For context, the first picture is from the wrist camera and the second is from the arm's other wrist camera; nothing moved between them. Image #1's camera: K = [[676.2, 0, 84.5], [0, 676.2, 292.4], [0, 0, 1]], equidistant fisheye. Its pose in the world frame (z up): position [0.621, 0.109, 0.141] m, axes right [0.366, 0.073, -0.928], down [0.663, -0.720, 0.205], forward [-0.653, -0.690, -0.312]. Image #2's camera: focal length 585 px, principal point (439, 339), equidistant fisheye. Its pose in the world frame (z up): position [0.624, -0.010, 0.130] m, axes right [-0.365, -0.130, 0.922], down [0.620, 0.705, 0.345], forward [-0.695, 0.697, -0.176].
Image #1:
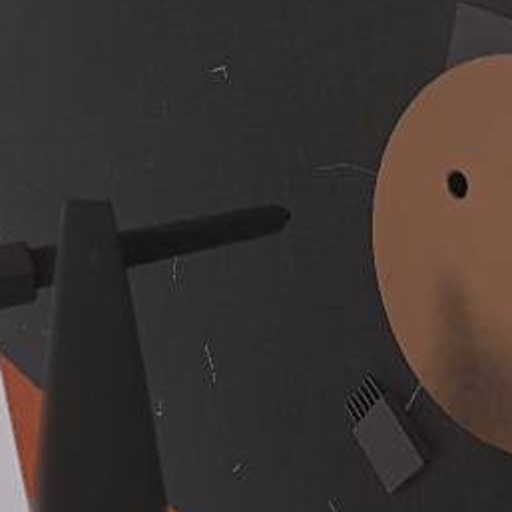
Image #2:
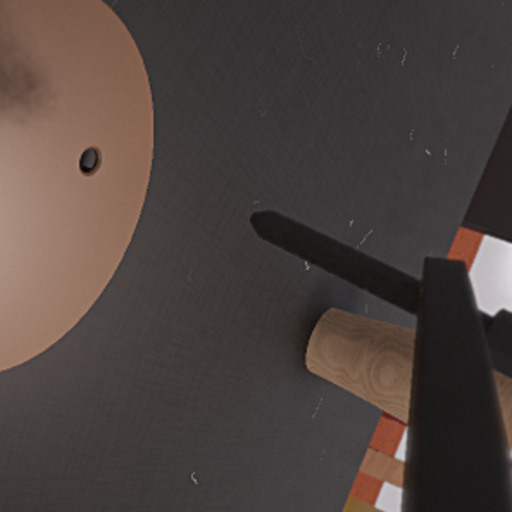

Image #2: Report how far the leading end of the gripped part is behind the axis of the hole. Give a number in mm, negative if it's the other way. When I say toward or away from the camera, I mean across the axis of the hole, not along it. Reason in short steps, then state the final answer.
Image #2: tip at (253, 217), hole at (90, 161)
Image #1: tip at (286, 215), hole at (455, 185)
Let g be the gap along the axis, d the offset away from image #2's camera, and s the offset downward in image #2
s ≈ 0.9 mm
In image #2 it looks 30.5 mm out along the axis: 0.67 g + 0.74 d = 30.5
In image #1 it looks -0.3 mm across the axis (down is positive): -0.99 d - 0.12 s = -0.3
Solving: g = 45.3 mm, d = 0.2 mm
=> 0.2
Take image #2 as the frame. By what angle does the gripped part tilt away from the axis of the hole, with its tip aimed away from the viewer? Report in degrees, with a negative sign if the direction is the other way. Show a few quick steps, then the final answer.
Tip at (253, 217)
30 mm back along its center line: (398, 288)
If it were straight, that would be at (407, 270)
The difference has a component of 1.2 px toward the viewer
At about 1.68 px/mm, that's 1.2 / 1.68 = 0.7 mm
Its back end leans asin(0.7 / 30) = 1° that way, so its tip points away from the viewer
=> 1
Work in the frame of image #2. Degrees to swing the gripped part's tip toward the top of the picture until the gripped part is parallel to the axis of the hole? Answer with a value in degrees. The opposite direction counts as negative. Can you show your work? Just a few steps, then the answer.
Tip at (253, 217)
30 mm back along its center line: (398, 288)
If it were straight, that would be at (407, 270)
The difference has a component of 20.4 px toward the bottom of the picture
At about 6.32 px/mm, that's 20.4 / 6.32 = 3.2 mm
Its back end leans asin(3.2 / 30) = 6° that way, so its tip points toward the top of the picture
=> -6
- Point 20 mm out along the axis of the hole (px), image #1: (390, 197)
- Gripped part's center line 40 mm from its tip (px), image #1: (65, 261)
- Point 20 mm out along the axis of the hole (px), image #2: (153, 180)
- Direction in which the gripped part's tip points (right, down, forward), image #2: [-0.88, -0.44, 0.19]
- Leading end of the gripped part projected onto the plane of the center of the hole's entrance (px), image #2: (89, 165)
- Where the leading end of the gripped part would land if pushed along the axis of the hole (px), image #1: (458, 183)
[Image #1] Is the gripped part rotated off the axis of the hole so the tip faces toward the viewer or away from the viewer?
Away
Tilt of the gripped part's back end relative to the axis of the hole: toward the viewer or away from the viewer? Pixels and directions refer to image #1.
Toward
